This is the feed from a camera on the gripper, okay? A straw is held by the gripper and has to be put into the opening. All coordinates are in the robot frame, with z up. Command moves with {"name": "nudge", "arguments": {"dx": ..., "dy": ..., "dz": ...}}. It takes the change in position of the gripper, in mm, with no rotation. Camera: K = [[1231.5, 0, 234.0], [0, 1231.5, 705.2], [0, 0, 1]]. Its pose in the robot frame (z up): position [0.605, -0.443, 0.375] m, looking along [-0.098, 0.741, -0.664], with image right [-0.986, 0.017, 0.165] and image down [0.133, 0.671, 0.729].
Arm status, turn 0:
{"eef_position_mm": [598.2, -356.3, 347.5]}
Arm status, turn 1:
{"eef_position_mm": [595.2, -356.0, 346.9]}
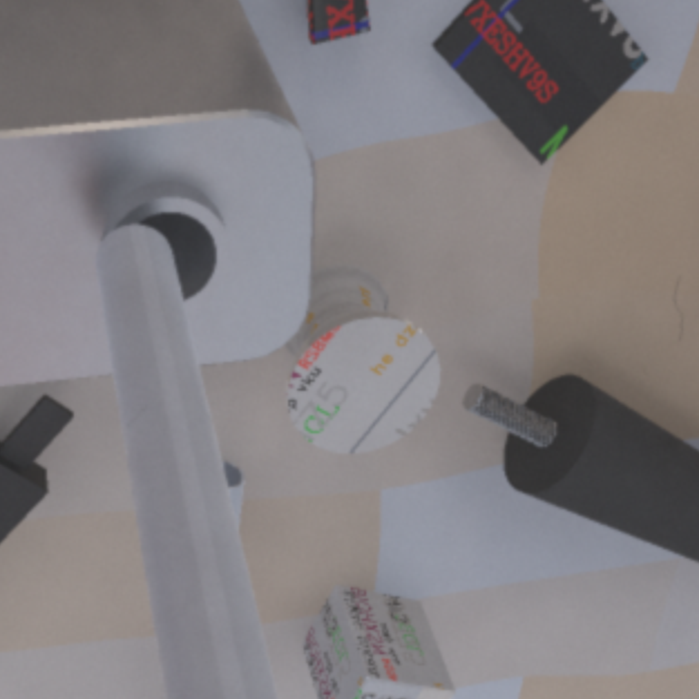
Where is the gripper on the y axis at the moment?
-356.0 mm
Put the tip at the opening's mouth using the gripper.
{"name": "nudge", "arguments": {"dx": -5.1, "dy": 2.8, "dz": -4.9}}
